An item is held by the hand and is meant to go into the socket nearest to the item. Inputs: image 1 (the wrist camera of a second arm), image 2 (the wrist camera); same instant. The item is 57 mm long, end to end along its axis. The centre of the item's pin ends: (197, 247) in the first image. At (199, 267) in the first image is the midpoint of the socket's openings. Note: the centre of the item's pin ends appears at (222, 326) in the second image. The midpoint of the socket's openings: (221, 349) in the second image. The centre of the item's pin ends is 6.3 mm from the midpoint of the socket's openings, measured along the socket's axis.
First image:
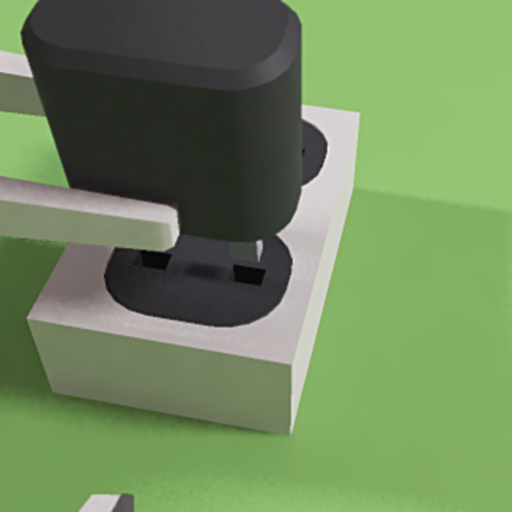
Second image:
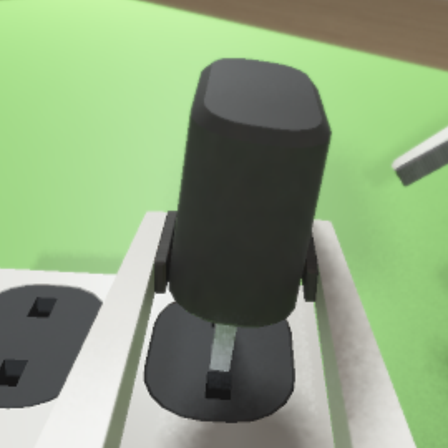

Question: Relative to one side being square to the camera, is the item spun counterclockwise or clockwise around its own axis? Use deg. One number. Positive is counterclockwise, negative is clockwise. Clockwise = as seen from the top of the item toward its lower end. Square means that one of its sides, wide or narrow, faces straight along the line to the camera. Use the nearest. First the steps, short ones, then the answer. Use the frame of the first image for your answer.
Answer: Across its lower end, its midline runs from (135, 237) to (260, 257)
Square to the camera, that would run from (132, 256) to (261, 237)
So it's rolled about 23° clockwise
=> -23
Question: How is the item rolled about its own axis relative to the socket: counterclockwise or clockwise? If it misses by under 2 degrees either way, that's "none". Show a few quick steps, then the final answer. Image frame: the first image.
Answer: Across its lower end, its midline runs from (135, 237) to (260, 257)
Matched to the socket, that would run from (135, 237) to (260, 257)
So it's rolled about 0°
=> none
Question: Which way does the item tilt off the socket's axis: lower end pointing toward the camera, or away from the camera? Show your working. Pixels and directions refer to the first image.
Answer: If it were straight, the item would be seen about 46° from end-on
It's seen about 41° from end-on
Its top leans 46 - 41 = 5° toward the camera, so its lower end points away from the camera
=> away
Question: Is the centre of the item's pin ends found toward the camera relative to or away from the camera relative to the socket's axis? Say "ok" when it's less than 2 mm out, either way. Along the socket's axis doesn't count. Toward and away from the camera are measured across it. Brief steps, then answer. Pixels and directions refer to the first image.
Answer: The first image: lower end at (197, 247), socket at (199, 267)
The second image: lower end at (222, 326), socket at (221, 349)
Let g be the gap along the axis, d the offset away from the first image's camera, and s the offset to the right in the first image
s ≈ 0.0 mm
In the first image it looks 4.4 mm out along the axis: 0.71 g + 0.71 d = 4.4
In the second image it looks 4.8 mm out along the axis: 0.76 g - 0.21 d + 0.61 s = 4.8
Solving: g = 6.3 mm, d = -0.1 mm
=> ok
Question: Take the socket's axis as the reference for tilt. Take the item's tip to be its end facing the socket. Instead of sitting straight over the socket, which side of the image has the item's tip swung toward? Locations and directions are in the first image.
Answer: Right
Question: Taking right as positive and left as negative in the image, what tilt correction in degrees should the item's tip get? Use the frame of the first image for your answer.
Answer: -2°
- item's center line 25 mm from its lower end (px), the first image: (184, 163)
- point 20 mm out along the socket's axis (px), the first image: (192, 198)
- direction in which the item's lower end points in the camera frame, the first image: [-0.01, 0.55, 0.83]
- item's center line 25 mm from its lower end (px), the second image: (238, 229)
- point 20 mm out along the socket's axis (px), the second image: (224, 274)
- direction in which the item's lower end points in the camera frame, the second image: [-0.14, 0.94, 0.32]
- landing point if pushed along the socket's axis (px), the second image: (221, 349)
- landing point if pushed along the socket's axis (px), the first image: (199, 267)
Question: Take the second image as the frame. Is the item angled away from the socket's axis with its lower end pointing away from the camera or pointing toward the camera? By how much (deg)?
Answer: 0 degrees
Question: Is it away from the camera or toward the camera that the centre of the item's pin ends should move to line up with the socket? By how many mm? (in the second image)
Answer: 0.0 mm
